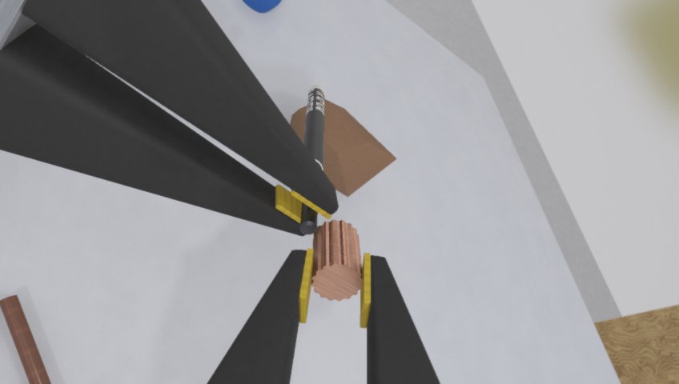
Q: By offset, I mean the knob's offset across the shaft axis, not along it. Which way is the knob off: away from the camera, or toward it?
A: away
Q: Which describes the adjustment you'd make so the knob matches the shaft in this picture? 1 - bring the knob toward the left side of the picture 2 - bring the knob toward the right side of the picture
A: 1
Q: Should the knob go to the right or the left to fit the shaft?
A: It should go to the left.
